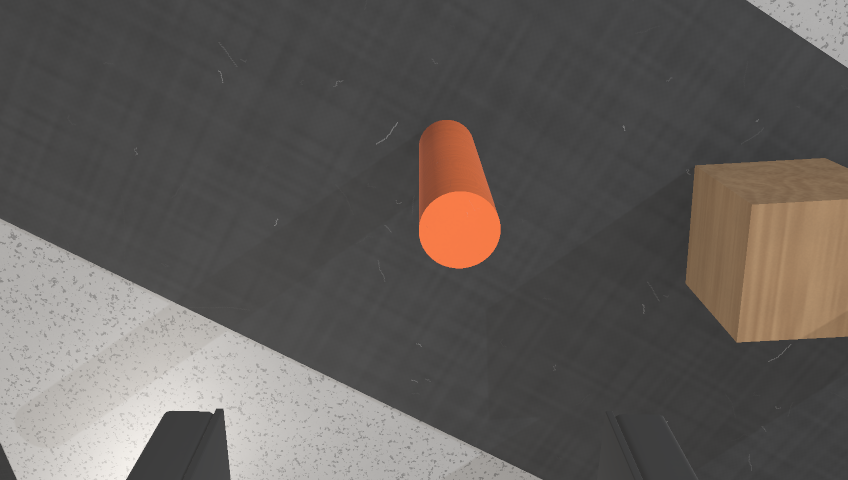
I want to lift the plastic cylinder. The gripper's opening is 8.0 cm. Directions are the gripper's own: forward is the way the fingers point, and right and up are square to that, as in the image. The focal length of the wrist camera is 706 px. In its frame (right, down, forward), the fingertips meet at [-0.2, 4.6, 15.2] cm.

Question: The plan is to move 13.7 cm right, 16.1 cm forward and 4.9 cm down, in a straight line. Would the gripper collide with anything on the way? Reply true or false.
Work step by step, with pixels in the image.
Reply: Path of the gripper's tip: [414, 454] to [716, 321]
Height above the table: 17.8 cm to 1.7 cm
After 16.3 cm, a finger hits the cube at [776, 340].
Answer: true

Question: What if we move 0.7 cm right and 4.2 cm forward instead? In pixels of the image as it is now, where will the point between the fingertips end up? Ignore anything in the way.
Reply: [439, 356]
